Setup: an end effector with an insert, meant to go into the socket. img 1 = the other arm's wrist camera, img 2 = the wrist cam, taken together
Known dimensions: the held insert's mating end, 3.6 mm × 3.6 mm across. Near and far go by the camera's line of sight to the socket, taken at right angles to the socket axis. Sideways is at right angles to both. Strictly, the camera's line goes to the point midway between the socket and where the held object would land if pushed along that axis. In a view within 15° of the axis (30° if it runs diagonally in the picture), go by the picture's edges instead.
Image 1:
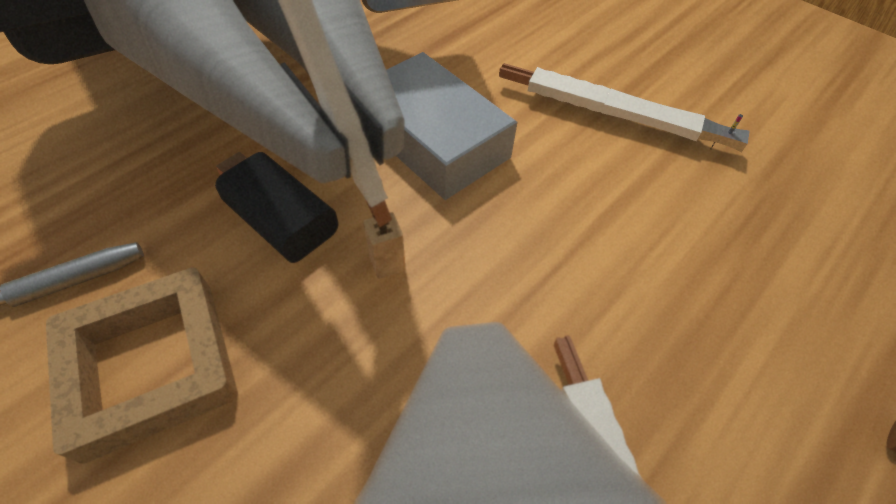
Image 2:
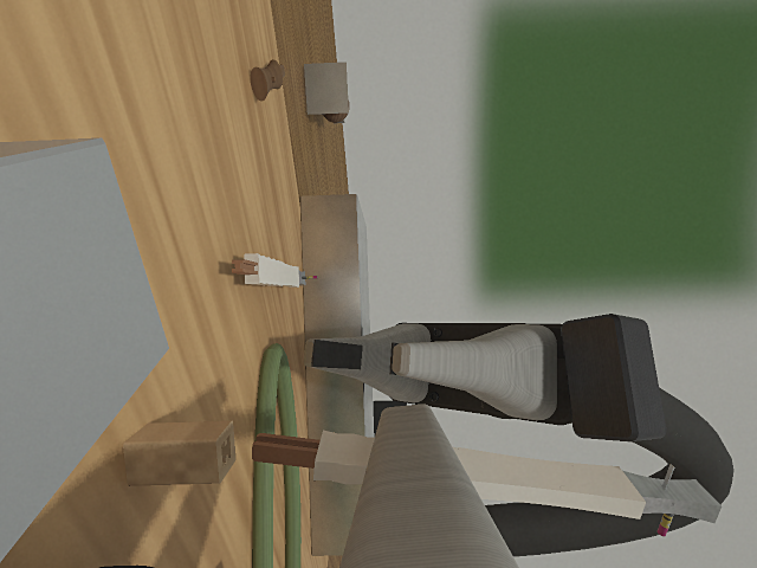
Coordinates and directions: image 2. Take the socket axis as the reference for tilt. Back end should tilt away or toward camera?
toward
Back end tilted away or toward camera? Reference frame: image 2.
away
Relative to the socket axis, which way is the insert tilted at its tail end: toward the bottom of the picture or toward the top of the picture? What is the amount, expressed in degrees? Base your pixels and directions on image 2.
8° down
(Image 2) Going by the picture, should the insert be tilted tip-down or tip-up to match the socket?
tip-down
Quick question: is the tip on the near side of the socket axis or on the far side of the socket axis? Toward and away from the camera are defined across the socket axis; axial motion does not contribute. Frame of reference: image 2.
Far side
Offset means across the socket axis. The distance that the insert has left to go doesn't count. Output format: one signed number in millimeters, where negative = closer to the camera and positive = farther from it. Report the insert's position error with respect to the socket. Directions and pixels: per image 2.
1
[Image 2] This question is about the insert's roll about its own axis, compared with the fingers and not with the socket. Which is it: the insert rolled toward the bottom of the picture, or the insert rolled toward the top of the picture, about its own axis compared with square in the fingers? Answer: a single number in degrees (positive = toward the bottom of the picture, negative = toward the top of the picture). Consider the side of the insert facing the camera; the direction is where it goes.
-5
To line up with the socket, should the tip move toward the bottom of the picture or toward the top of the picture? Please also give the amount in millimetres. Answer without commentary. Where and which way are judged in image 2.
1 mm down
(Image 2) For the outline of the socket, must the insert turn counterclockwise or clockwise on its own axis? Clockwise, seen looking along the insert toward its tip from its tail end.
Clockwise
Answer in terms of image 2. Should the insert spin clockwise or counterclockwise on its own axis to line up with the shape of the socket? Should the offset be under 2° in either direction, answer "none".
Clockwise
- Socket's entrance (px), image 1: [382, 227]
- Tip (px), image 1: [383, 219]
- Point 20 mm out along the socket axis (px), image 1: [375, 173]
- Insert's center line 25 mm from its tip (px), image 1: [354, 150]
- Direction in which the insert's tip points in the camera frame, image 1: [0.12, 0.51, 0.85]
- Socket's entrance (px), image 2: [226, 450]
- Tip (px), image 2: [254, 446]
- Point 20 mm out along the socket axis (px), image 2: [334, 447]
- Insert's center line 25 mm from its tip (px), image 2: [387, 462]
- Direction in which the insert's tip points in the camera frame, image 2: [-0.99, -0.12, 0.00]
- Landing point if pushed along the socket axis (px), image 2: [228, 447]
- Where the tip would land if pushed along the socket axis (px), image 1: [384, 231]
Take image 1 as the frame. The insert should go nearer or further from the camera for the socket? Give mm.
Further, 1 mm.
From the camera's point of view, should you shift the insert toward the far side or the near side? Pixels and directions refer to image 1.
The far side
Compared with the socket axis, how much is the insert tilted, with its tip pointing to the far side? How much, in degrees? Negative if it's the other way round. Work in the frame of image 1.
+2
